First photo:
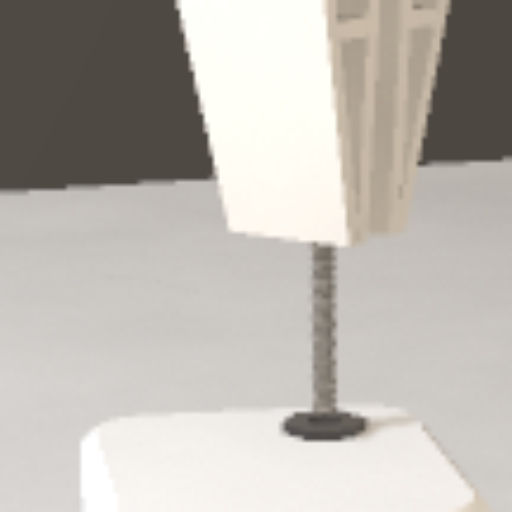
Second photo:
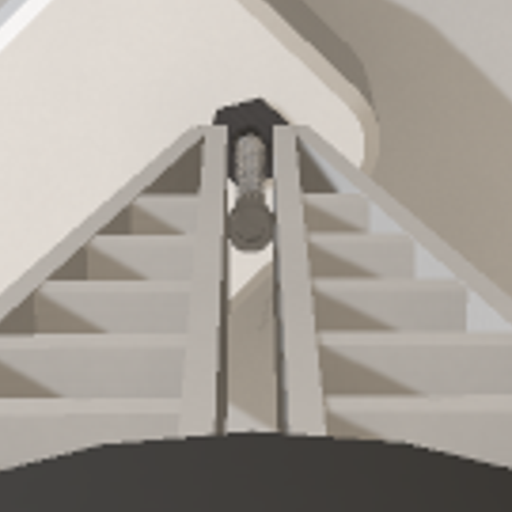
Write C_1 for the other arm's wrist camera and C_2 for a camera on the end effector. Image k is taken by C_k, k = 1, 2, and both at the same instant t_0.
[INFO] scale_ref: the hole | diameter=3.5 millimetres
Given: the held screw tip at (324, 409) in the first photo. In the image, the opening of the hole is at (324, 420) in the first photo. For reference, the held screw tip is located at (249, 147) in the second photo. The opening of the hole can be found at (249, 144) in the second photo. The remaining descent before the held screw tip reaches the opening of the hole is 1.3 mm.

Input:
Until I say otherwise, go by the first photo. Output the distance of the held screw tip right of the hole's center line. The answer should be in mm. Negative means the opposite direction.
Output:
0.0
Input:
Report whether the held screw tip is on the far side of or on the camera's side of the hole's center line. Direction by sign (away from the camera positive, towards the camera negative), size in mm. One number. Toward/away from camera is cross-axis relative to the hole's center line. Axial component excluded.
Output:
0.1
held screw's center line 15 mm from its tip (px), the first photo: (323, 286)
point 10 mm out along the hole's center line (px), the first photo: (324, 338)
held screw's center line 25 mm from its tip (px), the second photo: (250, 228)
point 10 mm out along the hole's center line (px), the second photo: (249, 174)
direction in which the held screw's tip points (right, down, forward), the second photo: [0.00, -0.18, 0.98]
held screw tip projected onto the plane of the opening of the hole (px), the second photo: (249, 143)
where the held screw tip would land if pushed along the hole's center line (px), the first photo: (324, 420)
